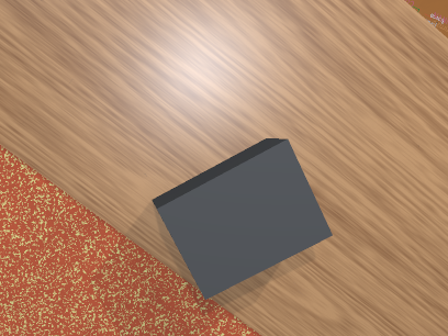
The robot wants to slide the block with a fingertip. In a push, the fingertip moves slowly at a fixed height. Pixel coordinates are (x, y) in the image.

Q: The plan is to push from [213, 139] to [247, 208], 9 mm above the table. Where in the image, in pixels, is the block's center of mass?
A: [236, 216]

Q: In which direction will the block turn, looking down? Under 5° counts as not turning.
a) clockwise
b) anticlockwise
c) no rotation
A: a
